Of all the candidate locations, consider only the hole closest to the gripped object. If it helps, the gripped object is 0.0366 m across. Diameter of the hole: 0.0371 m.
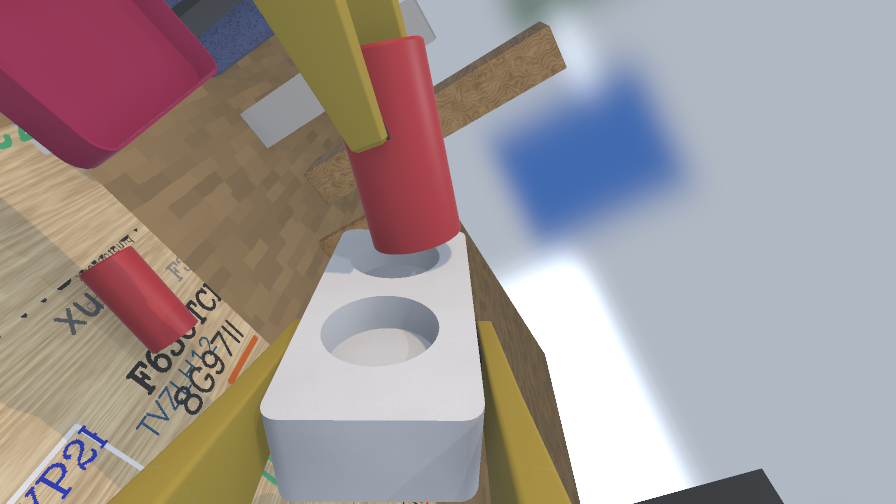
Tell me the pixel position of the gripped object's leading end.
[417, 234]

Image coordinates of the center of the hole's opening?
[395, 256]

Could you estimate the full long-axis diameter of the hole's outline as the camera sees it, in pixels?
89 px

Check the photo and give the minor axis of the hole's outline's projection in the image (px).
41 px

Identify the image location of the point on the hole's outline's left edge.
[350, 257]

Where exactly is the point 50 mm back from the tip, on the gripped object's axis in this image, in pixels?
[387, 110]

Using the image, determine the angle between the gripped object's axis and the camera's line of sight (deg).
70°

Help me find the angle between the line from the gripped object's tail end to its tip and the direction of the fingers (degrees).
10°

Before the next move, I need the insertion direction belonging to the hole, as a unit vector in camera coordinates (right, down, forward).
[-0.02, 0.89, 0.45]

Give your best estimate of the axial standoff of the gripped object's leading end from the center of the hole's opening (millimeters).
9.0 mm

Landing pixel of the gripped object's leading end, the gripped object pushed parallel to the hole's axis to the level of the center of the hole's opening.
[417, 254]

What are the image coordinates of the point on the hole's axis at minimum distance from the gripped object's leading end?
[394, 236]

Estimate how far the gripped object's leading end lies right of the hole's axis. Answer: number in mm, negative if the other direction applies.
9.2

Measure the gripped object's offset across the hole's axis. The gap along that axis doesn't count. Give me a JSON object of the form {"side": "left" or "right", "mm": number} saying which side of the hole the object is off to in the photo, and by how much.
{"side": "right", "mm": 9.2}

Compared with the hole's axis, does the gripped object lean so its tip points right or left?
Right

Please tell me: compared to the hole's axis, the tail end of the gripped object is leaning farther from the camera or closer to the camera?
Farther

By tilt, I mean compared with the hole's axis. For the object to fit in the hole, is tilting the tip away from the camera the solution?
Yes
